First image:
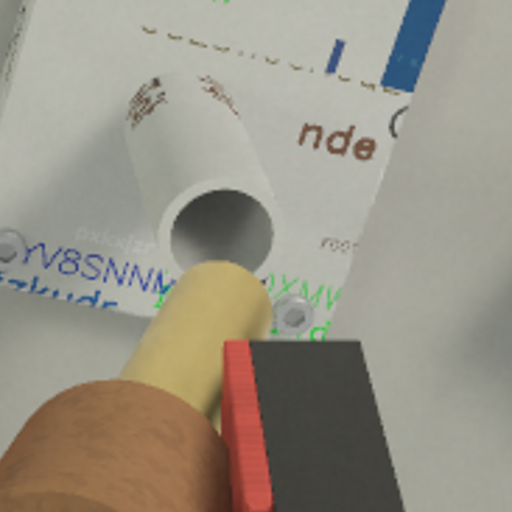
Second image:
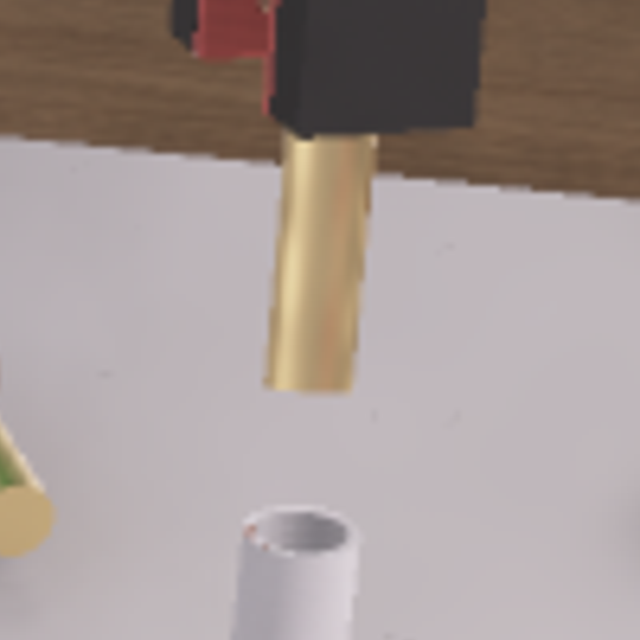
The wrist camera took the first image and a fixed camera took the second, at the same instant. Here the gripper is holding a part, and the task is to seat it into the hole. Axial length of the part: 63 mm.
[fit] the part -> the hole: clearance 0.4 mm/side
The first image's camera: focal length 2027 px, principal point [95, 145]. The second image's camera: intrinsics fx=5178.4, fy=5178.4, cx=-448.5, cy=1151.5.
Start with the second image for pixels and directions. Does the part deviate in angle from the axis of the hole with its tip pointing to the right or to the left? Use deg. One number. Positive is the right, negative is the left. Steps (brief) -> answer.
Tip at [308, 388]
20 mm back along its center line: [323, 216]
If it were straight, that would be at [326, 230]
The difference has a component of 4.4 px to the left
At about 8.68 px/mm, that's 4.4 / 8.68 = 0.5 mm
Its rear end leans asin(0.5 / 20) = 1° that way, so its tip points to the right
Final answer: 1
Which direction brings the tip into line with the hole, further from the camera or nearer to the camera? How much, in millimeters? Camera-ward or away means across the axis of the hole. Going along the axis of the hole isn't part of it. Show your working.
The second image: tip at [308, 388], hole at [302, 531]
The first image: tip at [220, 311], hole at [221, 237]
Let g be the gap along the axis, d the offset away from the second image's camera, and s the offset to the right in the second image
s ≈ -1.2 mm
In the second image it looks 16.7 mm out along the axis: 0.9 g + 0.44 d = 16.7
In the first image it looks 6.8 mm out along the axis: 0.43 g - 0.61 d - 0.66 s = 6.8
Solving: g = 17.4 mm, d = 2.4 mm
Final answer: 2.4 mm nearer
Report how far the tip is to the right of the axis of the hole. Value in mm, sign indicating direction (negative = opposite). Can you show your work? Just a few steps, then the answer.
Tip at [308, 388], hole at [302, 531]
Gap along the axis ≈ 17.3 mm
Pushed straight in, it lands at [292, 521]
Its miss has a component of 10.5 px to the left
Scale that way ≈ 8.45 px/mm
Offset = 10.5 / 8.45 = 1.2 mm
Final answer: -1.2
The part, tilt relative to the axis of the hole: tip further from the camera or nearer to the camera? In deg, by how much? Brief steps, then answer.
If it were straight, the part would be seen about 65° from end-on
It's seen about 85° from end-on
Its rear end leans 85 - 65 = 20° further from the camera, so its tip points nearer to the camera
Final answer: 20 degrees nearer
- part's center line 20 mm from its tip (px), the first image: [181, 385]
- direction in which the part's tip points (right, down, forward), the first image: [0.23, -0.25, 0.94]
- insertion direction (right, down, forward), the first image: [-0.09, -0.37, 0.93]
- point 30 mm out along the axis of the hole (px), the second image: [329, 298]
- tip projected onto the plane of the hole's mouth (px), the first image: [195, 239]
